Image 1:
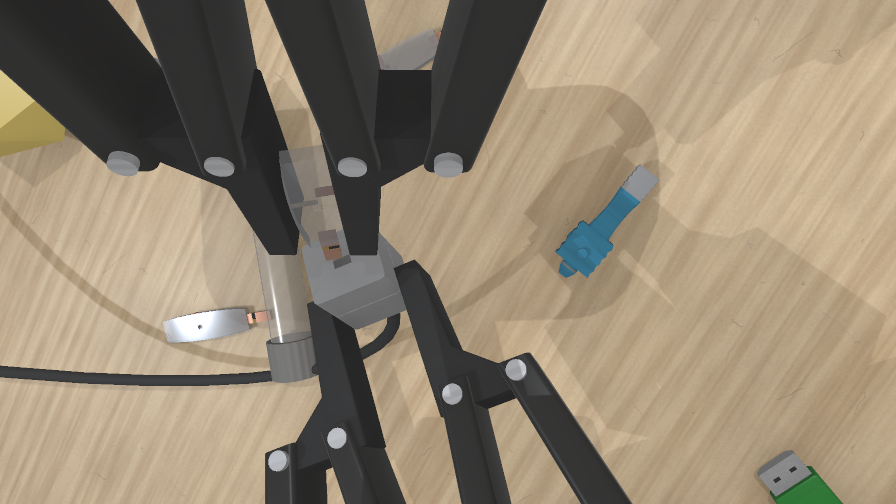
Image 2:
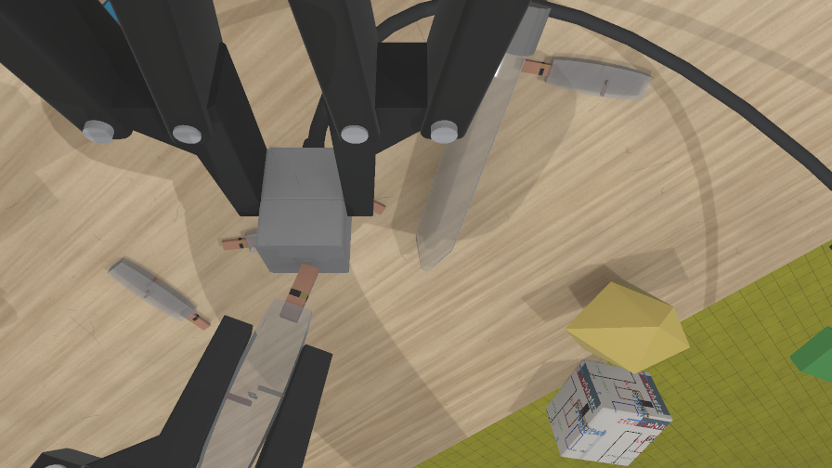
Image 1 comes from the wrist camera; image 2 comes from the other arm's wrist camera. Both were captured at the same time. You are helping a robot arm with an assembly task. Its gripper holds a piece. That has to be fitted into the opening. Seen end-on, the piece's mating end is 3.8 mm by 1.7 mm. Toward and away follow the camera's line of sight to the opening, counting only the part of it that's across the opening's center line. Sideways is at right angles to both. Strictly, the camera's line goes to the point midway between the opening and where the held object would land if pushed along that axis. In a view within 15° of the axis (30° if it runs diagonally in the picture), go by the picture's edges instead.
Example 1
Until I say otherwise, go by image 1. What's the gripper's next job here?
Swing the piece's tail end 13 degrees down in the image and 13 degrees away from the camera, pivoting on its tip. Roll it 6 degrees counterclockwise, as seen from its tail end. Shift the piece 2.0 mm toward the camera. Then slide it straight in.
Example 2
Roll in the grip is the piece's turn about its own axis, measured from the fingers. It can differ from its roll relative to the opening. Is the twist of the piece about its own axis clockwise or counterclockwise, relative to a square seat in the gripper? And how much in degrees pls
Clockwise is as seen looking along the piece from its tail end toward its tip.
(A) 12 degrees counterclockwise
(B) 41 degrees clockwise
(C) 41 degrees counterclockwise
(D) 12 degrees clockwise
A
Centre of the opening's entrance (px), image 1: [342, 261]
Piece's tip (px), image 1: [333, 256]
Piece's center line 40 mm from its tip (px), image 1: [308, 169]
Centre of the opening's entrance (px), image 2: [304, 260]
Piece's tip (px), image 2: [310, 267]
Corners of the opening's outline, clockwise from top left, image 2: [293, 258], [313, 258], [315, 261], [295, 261]
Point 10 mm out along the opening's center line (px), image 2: [300, 304]
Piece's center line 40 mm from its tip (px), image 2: [230, 450]
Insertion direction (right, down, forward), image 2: [0.00, -0.91, 0.42]
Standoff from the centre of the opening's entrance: 1.1 mm
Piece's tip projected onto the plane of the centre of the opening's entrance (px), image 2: [311, 262]
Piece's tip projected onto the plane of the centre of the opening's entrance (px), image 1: [335, 257]
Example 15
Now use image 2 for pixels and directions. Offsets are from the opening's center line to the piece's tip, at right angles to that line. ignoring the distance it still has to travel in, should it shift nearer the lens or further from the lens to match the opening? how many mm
nearer the lens, 1.3 mm
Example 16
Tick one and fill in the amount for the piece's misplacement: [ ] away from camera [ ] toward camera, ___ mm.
Away from camera, 1.3 mm
